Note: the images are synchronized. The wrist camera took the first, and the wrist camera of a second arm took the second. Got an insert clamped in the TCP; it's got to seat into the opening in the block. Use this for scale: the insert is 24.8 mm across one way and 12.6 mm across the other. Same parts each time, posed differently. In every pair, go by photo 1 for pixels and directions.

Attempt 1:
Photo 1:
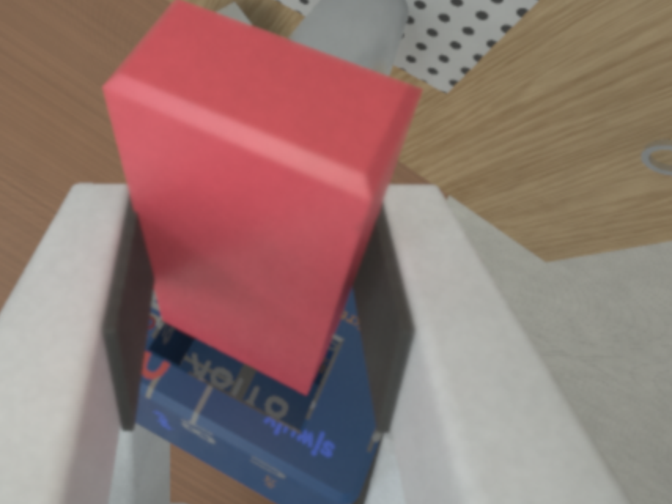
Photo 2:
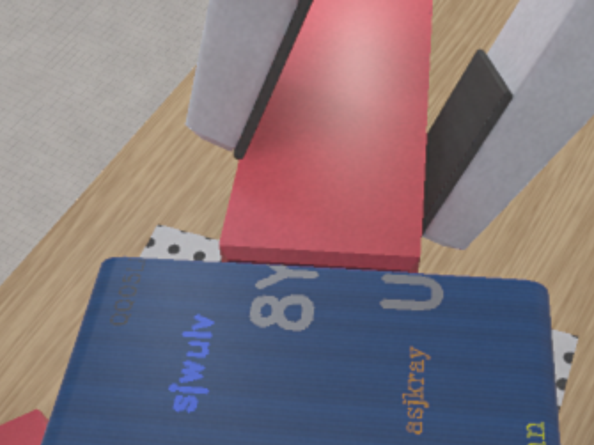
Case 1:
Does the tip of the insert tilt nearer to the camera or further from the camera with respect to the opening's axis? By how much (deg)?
0 degrees
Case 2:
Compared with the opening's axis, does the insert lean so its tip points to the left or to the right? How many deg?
0 degrees
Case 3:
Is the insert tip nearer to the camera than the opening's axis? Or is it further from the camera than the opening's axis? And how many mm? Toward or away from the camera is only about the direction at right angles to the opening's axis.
Further, 0.4 mm
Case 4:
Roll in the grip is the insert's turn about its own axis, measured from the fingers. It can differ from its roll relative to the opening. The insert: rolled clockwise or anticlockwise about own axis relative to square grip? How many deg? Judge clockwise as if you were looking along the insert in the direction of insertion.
Clockwise, 27 degrees
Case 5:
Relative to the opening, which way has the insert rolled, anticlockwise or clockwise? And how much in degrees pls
0 degrees
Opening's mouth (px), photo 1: [243, 344]

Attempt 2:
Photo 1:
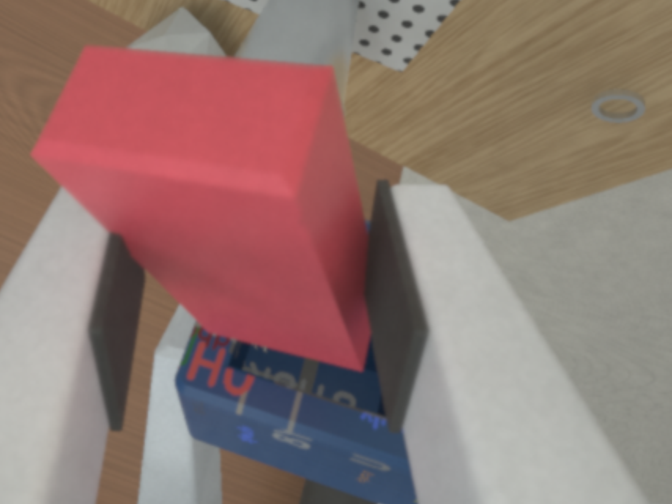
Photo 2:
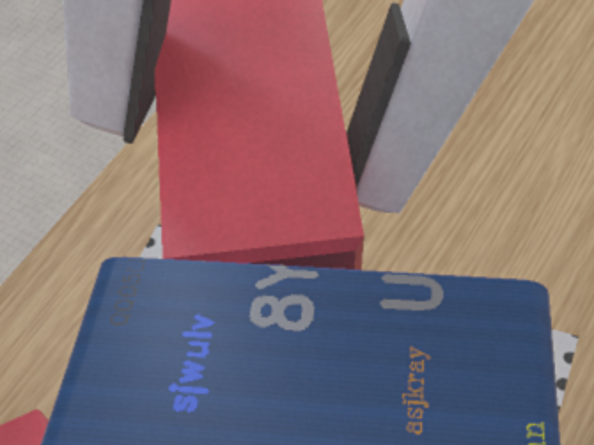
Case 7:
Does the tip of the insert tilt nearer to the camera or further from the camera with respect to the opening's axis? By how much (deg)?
Further, 7 degrees
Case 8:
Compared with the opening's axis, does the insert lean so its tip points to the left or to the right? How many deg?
Right, 13 degrees
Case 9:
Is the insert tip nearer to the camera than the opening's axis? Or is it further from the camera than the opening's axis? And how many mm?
Further, 0.4 mm
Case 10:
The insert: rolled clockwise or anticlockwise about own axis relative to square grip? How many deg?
Clockwise, 17 degrees
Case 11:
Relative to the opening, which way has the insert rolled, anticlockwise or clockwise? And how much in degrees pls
0 degrees
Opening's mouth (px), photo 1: [322, 345]

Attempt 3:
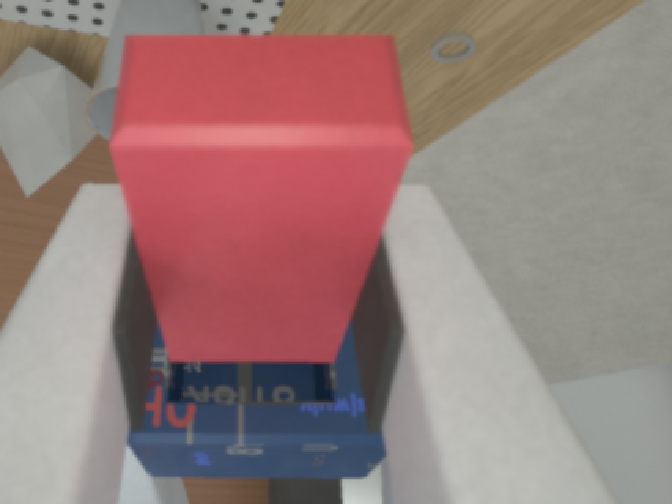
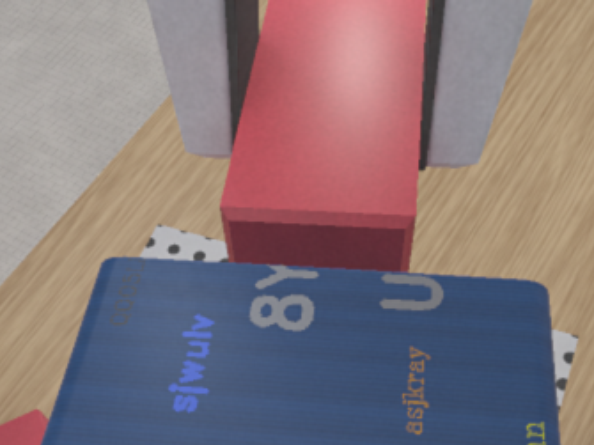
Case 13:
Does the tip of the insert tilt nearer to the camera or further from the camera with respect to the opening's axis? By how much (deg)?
0 degrees
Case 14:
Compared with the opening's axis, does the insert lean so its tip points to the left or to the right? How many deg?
0 degrees
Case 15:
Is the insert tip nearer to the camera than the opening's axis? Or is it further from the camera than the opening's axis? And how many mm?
0.0 mm
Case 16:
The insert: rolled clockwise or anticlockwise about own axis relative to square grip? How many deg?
0 degrees
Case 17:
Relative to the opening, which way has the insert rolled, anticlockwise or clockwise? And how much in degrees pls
0 degrees
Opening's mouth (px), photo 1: [250, 353]

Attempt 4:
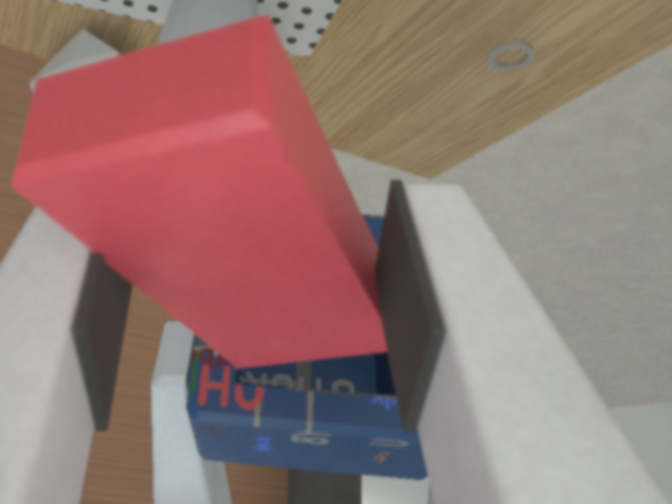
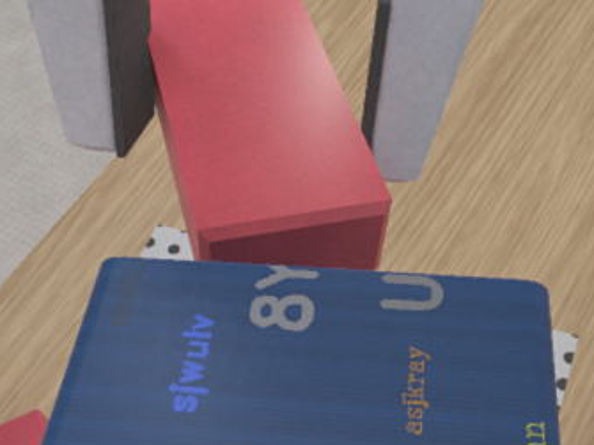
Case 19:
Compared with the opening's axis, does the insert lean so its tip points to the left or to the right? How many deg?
Right, 20 degrees
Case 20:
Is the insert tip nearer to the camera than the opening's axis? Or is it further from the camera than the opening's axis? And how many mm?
Nearer, 1.9 mm
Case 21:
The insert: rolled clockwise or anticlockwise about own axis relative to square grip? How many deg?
0 degrees
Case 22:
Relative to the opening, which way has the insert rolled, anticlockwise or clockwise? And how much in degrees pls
Anticlockwise, 5 degrees
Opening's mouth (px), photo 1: [321, 341]

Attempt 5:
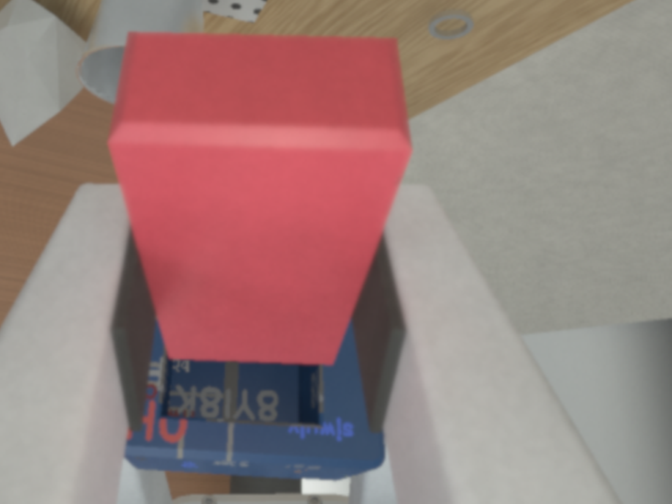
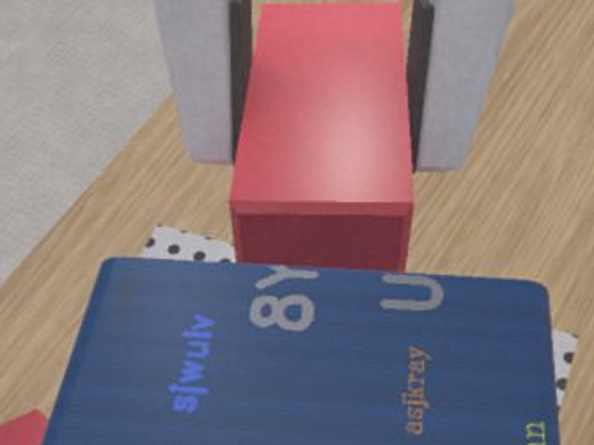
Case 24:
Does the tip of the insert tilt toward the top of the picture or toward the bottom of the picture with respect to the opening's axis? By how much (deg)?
Down, 5 degrees
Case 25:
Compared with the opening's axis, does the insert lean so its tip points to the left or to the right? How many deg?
Right, 3 degrees
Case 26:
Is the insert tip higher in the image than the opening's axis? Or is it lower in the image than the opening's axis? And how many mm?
Higher, 3.6 mm
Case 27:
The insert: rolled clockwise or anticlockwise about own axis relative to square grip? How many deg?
Clockwise, 2 degrees
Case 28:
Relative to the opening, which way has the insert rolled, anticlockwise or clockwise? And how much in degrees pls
Anticlockwise, 1 degree
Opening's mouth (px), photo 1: [242, 372]
